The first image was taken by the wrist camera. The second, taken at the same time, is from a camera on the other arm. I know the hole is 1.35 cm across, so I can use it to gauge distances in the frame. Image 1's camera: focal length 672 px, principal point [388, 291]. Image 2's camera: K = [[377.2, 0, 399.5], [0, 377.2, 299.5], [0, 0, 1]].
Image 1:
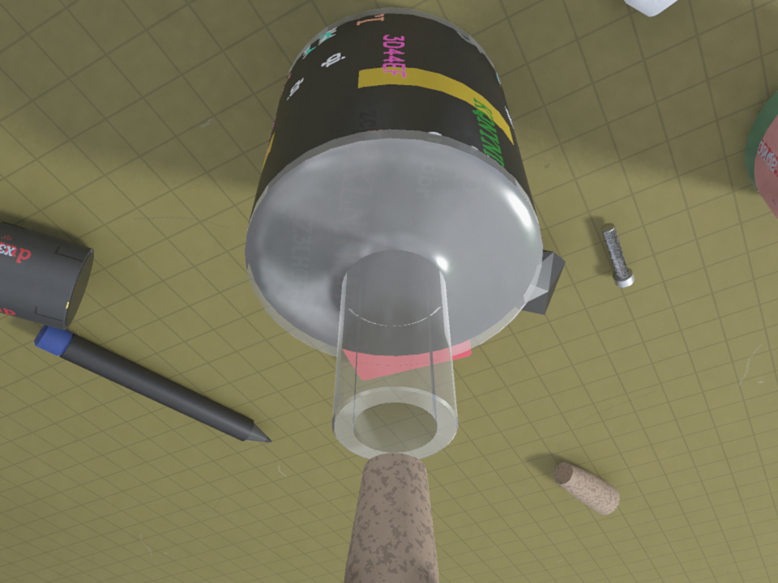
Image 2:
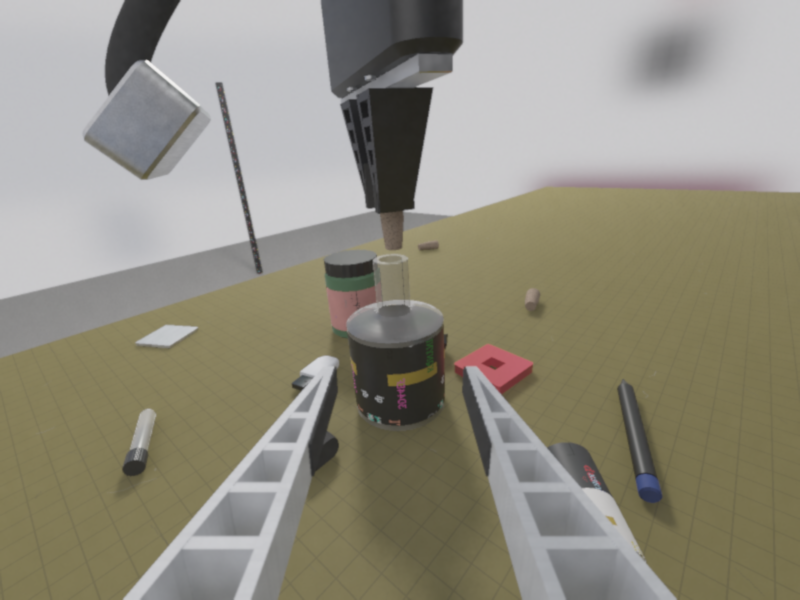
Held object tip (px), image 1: [395, 470]
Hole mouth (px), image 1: [394, 428]
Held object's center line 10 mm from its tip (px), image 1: [393, 531]
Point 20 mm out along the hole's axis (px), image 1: [395, 549]
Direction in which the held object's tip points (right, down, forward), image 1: [0.03, -0.68, 0.73]
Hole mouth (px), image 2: [390, 258]
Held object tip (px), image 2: [393, 247]
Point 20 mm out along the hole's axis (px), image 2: [387, 224]
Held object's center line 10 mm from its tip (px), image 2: [392, 230]
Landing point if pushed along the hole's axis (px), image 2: [394, 258]
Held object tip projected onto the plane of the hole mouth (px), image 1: [394, 438]
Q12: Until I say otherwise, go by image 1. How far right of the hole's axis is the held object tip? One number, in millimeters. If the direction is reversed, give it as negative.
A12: 0.0
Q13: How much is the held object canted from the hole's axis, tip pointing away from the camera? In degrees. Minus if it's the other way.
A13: +0.1
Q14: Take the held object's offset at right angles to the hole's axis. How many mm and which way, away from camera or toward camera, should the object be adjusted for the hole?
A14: 2.6 mm toward the camera.
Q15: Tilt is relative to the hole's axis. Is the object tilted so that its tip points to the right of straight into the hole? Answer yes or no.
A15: yes
